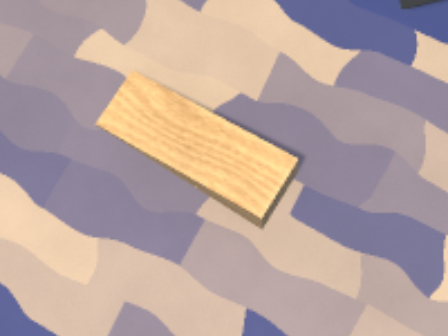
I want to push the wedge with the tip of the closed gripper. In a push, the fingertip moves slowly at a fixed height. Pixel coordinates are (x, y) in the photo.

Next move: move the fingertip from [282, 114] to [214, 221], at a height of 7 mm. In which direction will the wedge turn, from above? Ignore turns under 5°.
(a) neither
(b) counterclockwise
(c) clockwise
c
